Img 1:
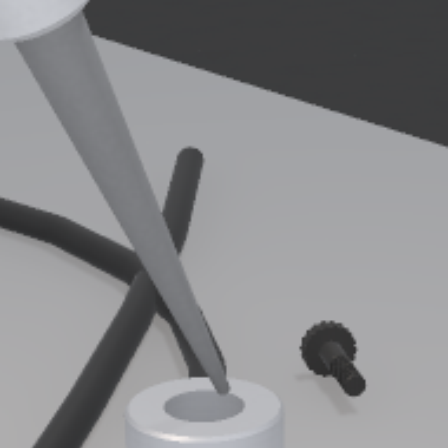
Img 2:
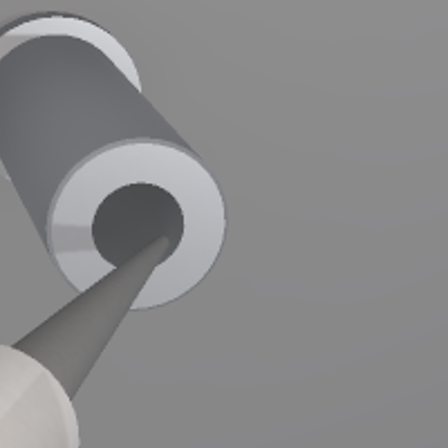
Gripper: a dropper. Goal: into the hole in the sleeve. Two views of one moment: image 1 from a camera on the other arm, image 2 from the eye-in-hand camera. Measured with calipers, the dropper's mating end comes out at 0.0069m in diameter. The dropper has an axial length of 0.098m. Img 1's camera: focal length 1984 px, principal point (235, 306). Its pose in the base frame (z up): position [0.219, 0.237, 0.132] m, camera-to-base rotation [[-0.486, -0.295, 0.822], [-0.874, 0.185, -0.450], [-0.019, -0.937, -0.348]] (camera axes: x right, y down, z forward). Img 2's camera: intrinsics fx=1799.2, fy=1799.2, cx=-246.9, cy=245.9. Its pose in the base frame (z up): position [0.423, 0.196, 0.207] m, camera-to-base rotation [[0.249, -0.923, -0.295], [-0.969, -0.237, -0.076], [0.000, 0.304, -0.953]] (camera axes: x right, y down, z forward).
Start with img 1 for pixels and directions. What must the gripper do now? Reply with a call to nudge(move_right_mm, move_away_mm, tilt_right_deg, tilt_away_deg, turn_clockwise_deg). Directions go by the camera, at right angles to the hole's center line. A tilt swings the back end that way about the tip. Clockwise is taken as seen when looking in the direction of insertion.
nudge(-2.1, -0.5, 19, 17, 0)
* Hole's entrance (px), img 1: (204, 406)
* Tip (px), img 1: (224, 390)
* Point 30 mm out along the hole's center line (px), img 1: (196, 121)
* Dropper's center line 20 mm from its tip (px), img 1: (152, 242)
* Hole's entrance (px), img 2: (138, 227)
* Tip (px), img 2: (161, 243)
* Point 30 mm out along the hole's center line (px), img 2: (220, 346)
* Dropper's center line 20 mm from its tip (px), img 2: (102, 306)
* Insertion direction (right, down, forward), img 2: [0.00, -0.30, 0.95]
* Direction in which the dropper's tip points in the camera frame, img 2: [0.43, -0.26, 0.86]
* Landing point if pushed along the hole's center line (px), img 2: (158, 238)
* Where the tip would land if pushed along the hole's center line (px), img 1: (224, 403)
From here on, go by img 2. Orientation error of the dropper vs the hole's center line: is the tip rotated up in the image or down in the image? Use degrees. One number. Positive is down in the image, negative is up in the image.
+1
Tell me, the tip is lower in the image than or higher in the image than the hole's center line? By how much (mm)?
1.0 mm lower
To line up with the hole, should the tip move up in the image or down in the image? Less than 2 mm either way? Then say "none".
none
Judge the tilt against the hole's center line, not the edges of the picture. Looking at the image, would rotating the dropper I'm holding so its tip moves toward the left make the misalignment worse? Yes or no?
No
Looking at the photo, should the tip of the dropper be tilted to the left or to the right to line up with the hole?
To the left.
